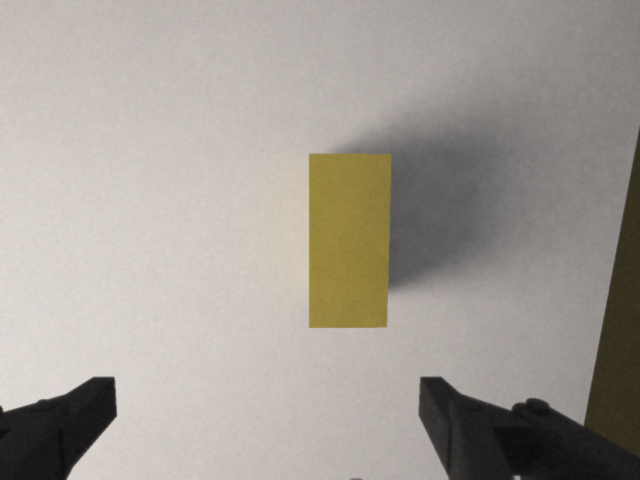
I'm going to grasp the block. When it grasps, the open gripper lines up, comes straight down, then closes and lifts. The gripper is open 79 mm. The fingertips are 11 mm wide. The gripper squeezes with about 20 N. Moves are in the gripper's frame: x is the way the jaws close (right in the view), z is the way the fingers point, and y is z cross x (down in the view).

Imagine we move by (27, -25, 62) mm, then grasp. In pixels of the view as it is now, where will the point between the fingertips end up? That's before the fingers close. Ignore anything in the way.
(350, 261)

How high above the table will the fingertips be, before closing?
51 mm

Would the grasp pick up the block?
No

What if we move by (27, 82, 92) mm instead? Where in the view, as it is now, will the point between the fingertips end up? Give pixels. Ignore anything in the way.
(341, 457)

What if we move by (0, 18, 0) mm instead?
(269, 459)

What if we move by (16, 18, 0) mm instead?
(329, 459)

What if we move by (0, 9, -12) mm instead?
(263, 459)

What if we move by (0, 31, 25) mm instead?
(277, 445)

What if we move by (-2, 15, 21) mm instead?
(269, 408)

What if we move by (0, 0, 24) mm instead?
(276, 358)
